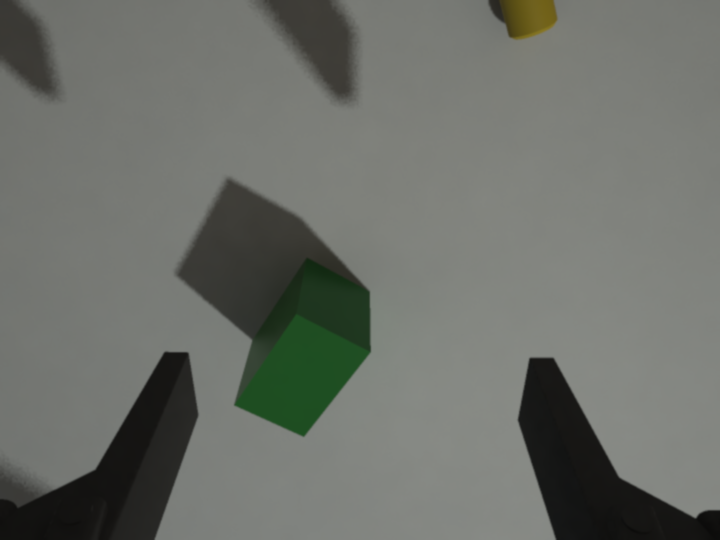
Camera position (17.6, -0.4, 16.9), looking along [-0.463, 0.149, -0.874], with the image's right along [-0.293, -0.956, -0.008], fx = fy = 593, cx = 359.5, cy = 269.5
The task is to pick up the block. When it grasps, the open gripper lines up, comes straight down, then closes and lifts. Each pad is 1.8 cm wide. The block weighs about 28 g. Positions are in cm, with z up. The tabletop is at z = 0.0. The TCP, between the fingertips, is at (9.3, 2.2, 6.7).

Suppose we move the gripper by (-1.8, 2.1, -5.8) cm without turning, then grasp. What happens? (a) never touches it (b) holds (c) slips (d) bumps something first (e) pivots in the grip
b

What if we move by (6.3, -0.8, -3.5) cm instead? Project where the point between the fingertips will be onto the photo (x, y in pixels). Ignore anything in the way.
(310, 66)

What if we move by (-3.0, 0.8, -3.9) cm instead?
(364, 383)

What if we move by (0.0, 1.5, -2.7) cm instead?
(304, 334)

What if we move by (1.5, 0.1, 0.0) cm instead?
(333, 334)

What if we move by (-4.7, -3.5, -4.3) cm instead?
(511, 384)
